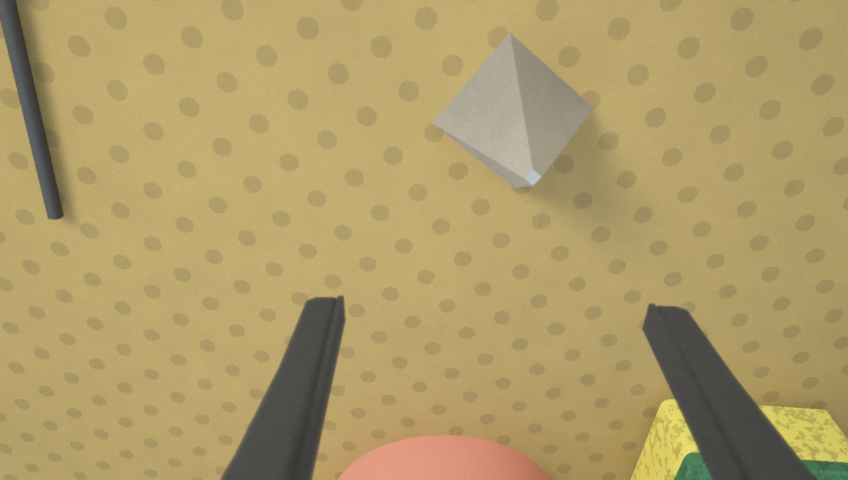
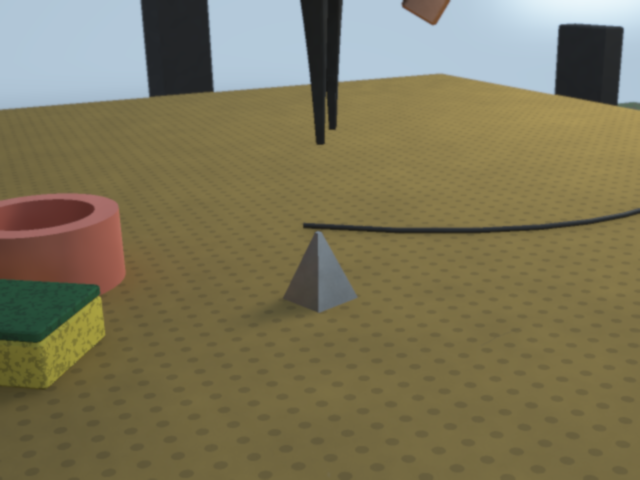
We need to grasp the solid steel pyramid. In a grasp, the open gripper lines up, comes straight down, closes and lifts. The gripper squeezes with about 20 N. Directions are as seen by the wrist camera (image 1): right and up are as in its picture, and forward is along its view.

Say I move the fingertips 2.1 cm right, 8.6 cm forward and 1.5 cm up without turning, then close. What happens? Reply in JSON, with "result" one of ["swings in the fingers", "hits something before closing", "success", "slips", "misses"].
{"result": "misses"}

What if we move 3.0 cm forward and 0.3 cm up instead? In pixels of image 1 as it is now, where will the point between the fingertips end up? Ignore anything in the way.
(476, 278)

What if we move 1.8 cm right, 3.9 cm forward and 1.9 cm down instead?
(557, 379)

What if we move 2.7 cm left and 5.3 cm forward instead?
(354, 284)

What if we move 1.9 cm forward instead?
(481, 298)

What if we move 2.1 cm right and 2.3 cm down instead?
(638, 471)

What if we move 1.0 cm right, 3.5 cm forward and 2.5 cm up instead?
(523, 167)

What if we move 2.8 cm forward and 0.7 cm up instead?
(477, 259)
